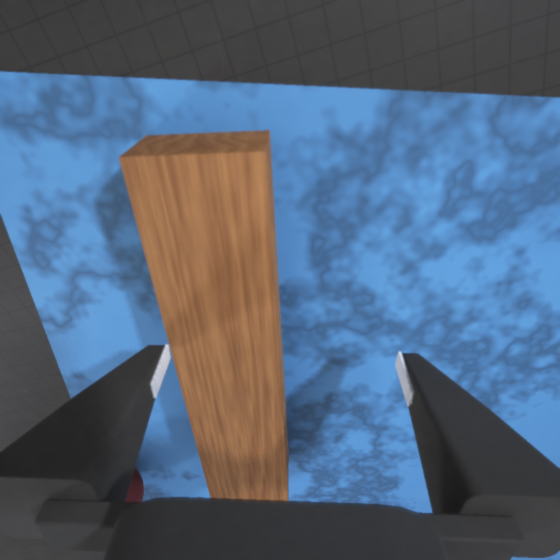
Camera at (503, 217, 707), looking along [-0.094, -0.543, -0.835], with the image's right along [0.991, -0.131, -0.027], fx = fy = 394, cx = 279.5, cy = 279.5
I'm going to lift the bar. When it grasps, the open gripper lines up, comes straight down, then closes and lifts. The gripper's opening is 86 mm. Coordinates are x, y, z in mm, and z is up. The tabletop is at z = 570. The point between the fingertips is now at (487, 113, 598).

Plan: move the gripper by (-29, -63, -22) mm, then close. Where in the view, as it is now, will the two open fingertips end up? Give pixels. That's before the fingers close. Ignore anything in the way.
(161, 414) and (326, 419)

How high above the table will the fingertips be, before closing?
6 mm

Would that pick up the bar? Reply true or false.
true

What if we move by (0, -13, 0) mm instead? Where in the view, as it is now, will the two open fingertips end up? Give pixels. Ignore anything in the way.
(179, 374) and (395, 381)

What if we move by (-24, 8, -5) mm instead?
(108, 331) and (331, 338)
